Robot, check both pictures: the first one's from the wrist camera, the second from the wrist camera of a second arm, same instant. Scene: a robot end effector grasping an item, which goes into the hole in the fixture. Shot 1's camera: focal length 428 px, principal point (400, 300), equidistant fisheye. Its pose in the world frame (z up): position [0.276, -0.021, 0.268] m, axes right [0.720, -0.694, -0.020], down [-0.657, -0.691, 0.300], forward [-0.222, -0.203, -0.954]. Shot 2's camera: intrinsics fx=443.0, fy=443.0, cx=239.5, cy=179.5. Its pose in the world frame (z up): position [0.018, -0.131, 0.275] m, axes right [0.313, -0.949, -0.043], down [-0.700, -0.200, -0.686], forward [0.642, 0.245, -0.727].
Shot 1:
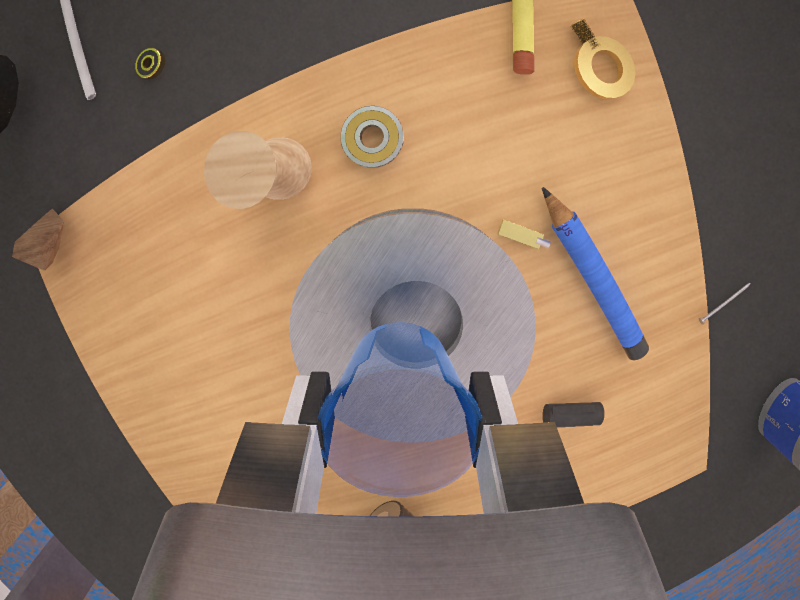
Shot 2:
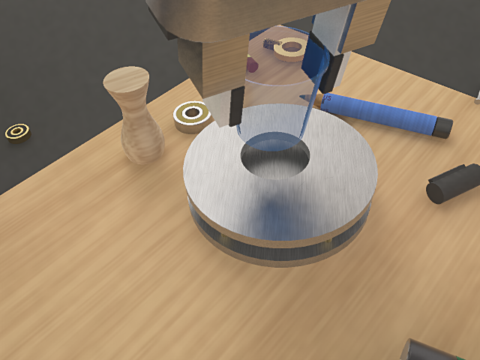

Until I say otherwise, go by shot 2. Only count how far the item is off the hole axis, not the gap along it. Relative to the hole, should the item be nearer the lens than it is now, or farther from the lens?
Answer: Farther
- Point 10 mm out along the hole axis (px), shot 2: (275, 143)
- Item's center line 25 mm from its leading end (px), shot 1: (400, 397)
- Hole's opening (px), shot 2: (275, 154)
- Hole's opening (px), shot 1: (416, 326)
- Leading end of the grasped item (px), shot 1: (400, 365)
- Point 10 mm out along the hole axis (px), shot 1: (416, 334)
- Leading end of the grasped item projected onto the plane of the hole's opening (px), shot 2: (270, 164)
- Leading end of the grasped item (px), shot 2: (270, 127)
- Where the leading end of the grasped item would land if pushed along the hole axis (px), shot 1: (401, 338)
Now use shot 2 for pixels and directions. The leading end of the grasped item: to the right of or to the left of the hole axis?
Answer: Left
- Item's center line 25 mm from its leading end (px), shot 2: (272, 93)
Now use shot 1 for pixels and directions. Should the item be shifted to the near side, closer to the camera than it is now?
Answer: Yes
